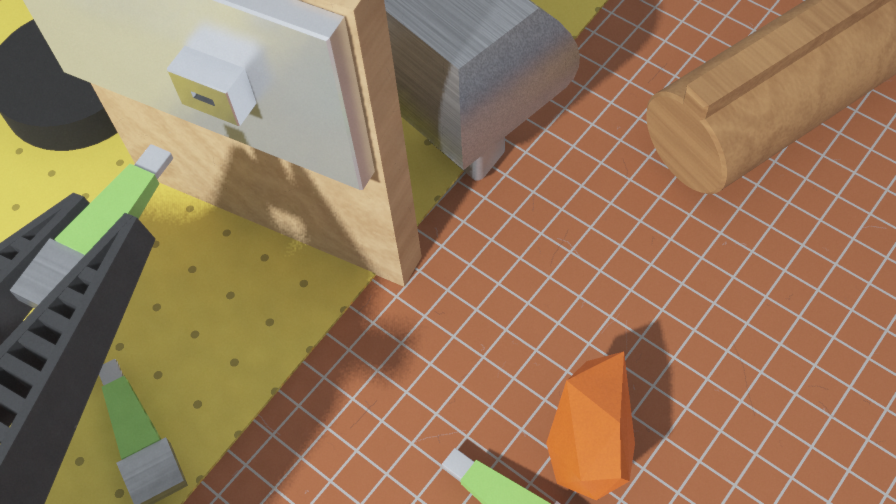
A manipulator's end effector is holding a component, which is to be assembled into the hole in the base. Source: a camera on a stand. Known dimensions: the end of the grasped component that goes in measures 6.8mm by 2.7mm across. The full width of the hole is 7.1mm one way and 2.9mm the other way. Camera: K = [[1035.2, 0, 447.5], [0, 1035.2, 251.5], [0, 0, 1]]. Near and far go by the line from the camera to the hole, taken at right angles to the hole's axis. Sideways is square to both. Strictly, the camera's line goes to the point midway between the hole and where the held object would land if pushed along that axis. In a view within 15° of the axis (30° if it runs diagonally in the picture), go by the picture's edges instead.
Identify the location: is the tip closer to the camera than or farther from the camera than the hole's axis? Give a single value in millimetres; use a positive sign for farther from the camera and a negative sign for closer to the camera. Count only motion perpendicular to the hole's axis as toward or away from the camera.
6
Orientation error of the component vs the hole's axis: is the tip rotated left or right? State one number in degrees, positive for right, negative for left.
1
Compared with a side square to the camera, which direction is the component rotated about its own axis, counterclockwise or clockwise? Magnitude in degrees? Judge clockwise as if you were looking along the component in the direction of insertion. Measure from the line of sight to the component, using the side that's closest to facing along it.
Counterclockwise, 34°
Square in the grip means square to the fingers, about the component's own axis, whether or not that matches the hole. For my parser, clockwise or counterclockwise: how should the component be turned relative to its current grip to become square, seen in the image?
counterclockwise
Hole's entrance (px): [203, 98]
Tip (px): [162, 151]
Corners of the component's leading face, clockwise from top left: [150, 143], [171, 152], [174, 158], [153, 149]
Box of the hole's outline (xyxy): [190, 91, 215, 106]
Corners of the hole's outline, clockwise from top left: [190, 91], [212, 99], [215, 106], [193, 98]
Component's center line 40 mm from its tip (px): [68, 271]
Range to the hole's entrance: 28.4 cm
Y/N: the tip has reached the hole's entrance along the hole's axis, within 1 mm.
No
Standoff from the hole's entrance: 16 mm
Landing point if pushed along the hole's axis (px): [196, 105]
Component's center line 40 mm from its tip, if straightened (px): [71, 272]
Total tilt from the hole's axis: 1°
